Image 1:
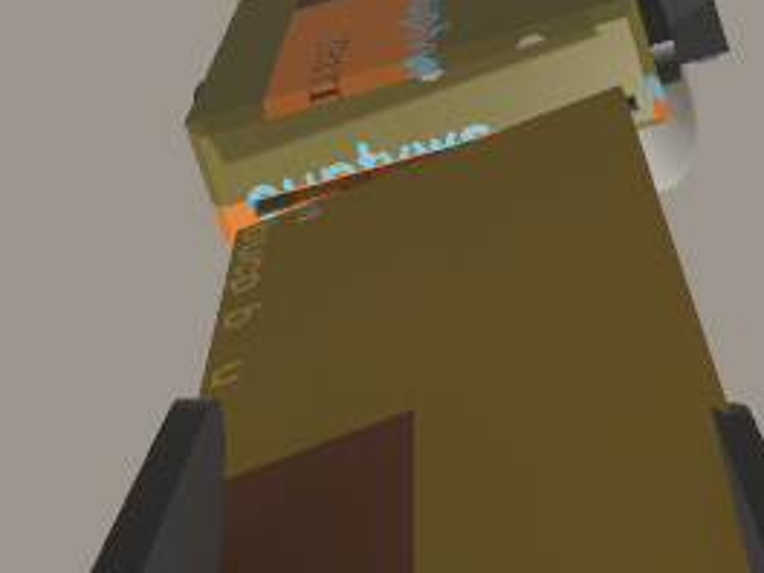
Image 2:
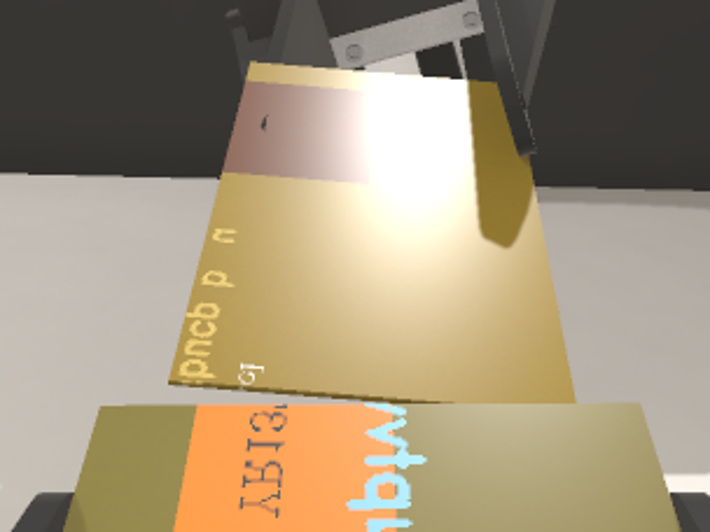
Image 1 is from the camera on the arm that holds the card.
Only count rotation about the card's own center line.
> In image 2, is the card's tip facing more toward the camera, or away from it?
toward
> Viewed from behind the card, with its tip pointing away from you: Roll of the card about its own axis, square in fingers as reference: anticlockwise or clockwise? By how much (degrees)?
anticlockwise, 22 degrees
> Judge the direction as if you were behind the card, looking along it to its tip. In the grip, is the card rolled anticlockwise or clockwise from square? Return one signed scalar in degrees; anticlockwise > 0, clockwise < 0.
22
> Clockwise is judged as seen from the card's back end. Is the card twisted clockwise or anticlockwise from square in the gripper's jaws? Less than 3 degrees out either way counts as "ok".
anticlockwise
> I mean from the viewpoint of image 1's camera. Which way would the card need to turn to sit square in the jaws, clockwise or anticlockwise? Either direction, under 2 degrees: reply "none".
clockwise
